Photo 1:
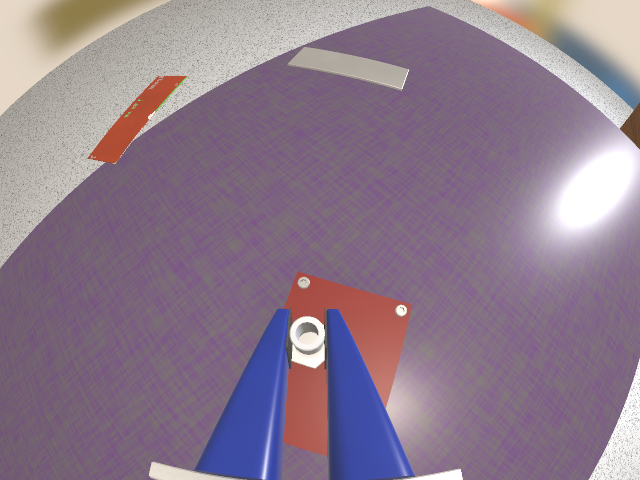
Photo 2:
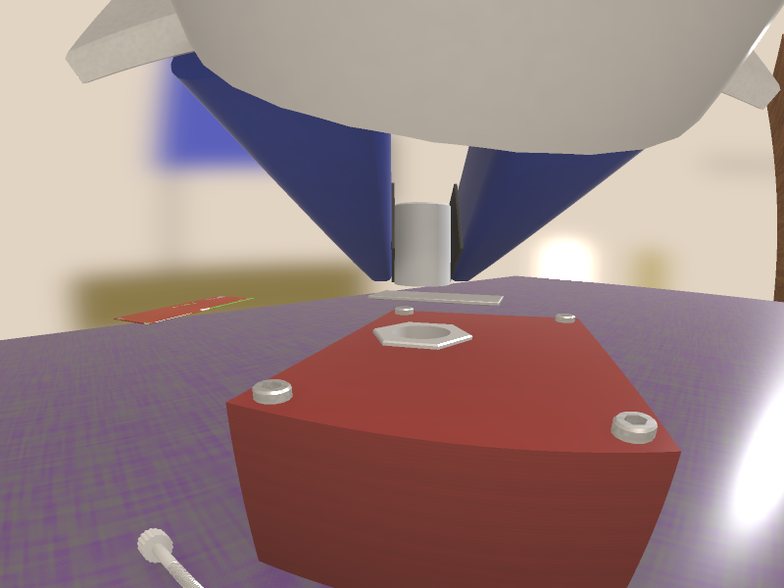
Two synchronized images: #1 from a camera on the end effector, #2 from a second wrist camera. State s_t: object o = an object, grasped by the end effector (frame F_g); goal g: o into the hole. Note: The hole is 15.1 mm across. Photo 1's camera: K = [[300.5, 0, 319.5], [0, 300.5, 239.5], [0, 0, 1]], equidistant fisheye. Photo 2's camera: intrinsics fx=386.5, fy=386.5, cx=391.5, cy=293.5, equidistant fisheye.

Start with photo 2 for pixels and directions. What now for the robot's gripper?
It's lined up and straight, so slide it straight in.
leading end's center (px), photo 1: (308, 339)
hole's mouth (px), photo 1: (309, 343)
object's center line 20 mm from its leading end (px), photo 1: (307, 333)
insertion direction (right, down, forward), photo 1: [0.00, 0.45, 0.89]
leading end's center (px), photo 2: (422, 283)
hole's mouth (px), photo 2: (421, 331)
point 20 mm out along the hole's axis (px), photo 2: (422, 254)
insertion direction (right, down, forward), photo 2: [0.00, 0.99, 0.13]
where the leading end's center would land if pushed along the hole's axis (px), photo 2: (421, 331)
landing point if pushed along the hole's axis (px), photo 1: (309, 342)
